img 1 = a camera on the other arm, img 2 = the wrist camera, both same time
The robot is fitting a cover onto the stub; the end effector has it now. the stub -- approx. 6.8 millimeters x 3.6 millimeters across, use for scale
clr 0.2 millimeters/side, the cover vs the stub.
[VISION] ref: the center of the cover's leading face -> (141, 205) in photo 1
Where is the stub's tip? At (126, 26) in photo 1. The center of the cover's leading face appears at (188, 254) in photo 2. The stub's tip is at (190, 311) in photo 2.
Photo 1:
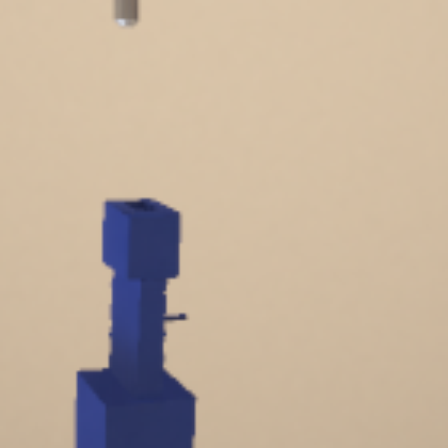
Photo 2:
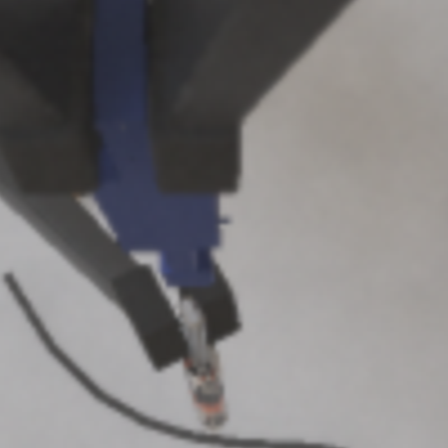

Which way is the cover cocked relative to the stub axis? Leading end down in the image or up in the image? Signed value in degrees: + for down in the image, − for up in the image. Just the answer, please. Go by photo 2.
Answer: -1
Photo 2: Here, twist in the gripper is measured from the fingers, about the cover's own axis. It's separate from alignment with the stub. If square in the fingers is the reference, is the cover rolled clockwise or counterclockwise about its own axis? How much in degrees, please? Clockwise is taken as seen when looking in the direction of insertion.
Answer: 3° counterclockwise
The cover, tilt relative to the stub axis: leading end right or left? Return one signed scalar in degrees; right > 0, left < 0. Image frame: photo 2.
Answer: 2
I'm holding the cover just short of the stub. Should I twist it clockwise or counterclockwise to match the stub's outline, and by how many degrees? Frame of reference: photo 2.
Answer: Counterclockwise, 25 degrees.
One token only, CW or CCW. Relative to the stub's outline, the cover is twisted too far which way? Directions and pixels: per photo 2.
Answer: CW
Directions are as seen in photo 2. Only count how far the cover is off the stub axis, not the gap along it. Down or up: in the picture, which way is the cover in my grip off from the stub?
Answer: up
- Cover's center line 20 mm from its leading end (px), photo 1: (136, 331)
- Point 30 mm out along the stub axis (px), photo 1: (126, 221)
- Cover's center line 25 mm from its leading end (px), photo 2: (174, 211)
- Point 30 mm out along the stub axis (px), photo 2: (181, 269)
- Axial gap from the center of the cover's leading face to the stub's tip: 27 mm
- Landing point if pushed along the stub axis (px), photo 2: (195, 293)
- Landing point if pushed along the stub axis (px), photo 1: (141, 26)
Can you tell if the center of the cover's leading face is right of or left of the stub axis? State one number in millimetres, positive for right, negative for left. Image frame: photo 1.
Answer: 2
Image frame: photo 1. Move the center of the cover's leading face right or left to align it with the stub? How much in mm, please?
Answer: 2 mm left
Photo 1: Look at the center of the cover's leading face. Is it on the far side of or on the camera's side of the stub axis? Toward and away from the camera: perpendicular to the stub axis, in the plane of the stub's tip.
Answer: Camera's side
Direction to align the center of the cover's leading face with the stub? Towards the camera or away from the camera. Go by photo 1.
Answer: Away
